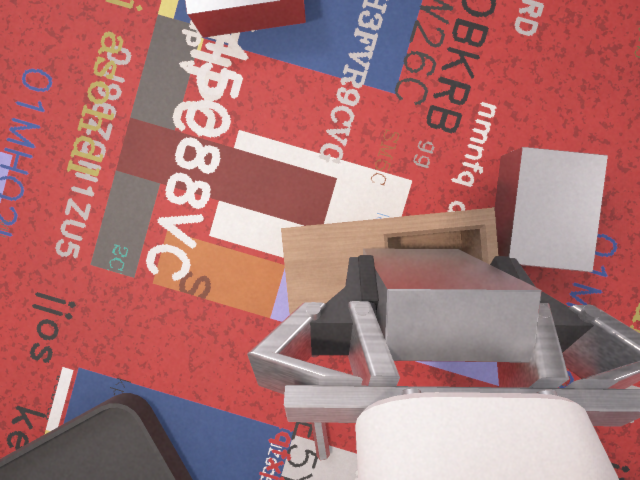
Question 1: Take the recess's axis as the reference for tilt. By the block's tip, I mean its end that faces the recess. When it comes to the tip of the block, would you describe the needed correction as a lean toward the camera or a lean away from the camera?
Away
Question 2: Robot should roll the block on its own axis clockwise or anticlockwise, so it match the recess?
anticlockwise
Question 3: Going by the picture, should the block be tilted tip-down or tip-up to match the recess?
tip-down
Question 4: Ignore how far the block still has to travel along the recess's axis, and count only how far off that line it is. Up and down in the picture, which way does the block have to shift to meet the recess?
Up
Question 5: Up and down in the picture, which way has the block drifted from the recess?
Down
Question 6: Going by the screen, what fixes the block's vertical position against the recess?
Bring it higher
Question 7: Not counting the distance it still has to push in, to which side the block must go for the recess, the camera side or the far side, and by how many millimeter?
To the far side, 13 mm.
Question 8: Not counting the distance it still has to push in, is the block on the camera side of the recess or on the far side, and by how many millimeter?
On the camera side, 13 mm.
